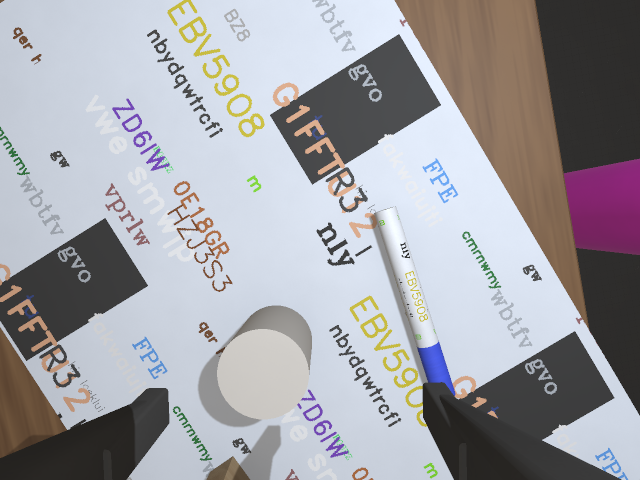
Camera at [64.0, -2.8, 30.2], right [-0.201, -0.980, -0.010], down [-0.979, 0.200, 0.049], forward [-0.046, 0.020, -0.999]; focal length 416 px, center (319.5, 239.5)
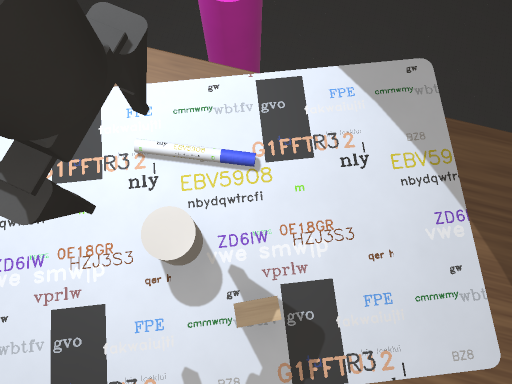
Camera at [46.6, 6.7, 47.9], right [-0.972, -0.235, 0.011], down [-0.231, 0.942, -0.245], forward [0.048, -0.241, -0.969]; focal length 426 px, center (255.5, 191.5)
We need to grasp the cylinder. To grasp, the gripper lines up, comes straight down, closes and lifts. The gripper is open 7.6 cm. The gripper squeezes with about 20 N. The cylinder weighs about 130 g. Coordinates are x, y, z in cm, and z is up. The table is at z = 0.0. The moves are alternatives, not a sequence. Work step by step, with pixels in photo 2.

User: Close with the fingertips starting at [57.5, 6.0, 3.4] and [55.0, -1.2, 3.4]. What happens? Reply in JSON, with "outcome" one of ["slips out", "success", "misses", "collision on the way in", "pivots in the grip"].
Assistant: Open fingertips: [149, 266] and [192, 206]
Their height above the table: 3.4 cm
Way in: clear.
The fingers overlap it by 3.2 cm from their tips.
Width at the pads: 5.2 cm
Once gripped, the pads press on it head-on.
Weight: about 130 g
Center of mass: [174, 237], 0.3 cm horizontally from the middle of where it's gripped
The pads can hold that.
Answer: {"outcome": "success"}

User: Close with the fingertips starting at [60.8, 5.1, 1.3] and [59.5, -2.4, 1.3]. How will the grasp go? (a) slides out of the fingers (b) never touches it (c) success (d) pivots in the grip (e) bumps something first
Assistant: Open fingertips: [127, 252] and [159, 190]
Their height above the table: 1.3 cm
Way in: clear.
Between the pads: nothing. They close 1.3 cm to the side of it.
Answer: b

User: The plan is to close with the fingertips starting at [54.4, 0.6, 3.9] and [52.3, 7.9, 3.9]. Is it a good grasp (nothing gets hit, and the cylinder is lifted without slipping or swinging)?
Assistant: Open fingertips: [192, 222] and [193, 297]
Their height above the table: 3.9 cm
Way in: a finger hits the cylinder at [183, 211].
Answer: No.

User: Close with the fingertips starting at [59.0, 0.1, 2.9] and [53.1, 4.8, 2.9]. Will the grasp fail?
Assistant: Open fingertips: [153, 209] and [195, 265]
Their height above the table: 2.9 cm
Way in: clear.
The fingers overlap it by 3.7 cm from their tips.
Width at the pads: 5.2 cm
Once gripped, the pads press on it head-on.
Weight: about 130 g
Center of mass: [174, 237], 0.0 cm horizontally from the middle of where it's gripped
The pads can hold that.
Answer: No.
